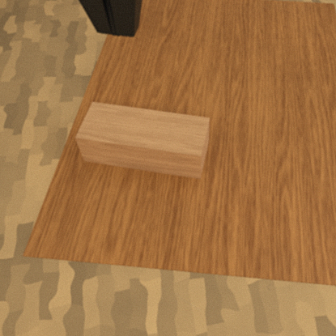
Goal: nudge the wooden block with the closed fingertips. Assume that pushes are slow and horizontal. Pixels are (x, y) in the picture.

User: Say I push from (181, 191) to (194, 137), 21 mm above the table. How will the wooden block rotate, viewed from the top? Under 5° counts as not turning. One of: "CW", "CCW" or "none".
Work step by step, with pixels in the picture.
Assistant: In the picture, it goes mostly up.
The center of mass is at (145, 139).
The push's line passes right of the center of mass.
Pushing up, right of the center of mass, turns it counterclockwise.
Answer: CCW
